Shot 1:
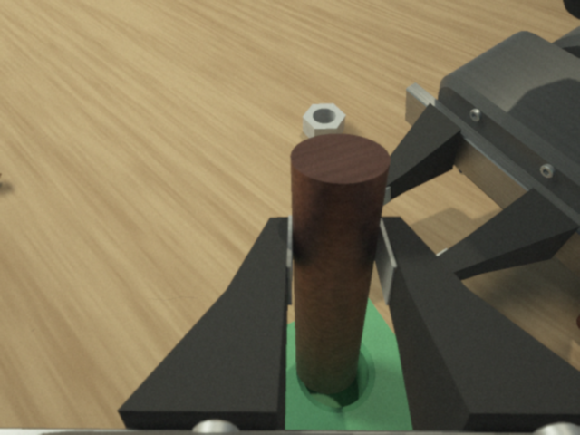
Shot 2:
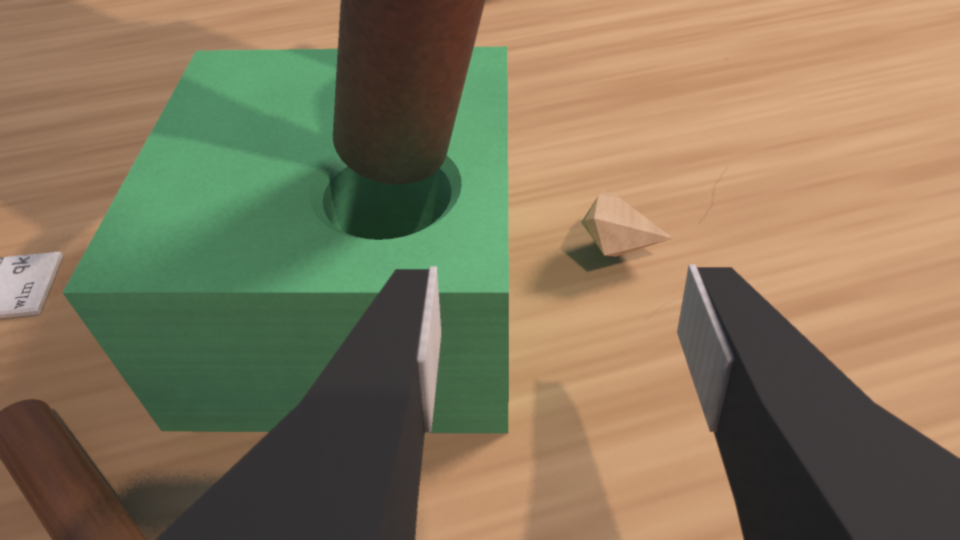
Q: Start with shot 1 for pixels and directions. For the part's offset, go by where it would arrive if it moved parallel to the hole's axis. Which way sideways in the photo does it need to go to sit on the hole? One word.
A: right

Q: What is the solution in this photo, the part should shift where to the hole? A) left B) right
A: B

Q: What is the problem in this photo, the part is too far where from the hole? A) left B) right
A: A

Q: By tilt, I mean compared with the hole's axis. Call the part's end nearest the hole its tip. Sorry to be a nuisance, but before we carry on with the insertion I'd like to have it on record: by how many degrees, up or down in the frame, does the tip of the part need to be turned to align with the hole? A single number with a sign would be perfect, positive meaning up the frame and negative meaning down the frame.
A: +16°
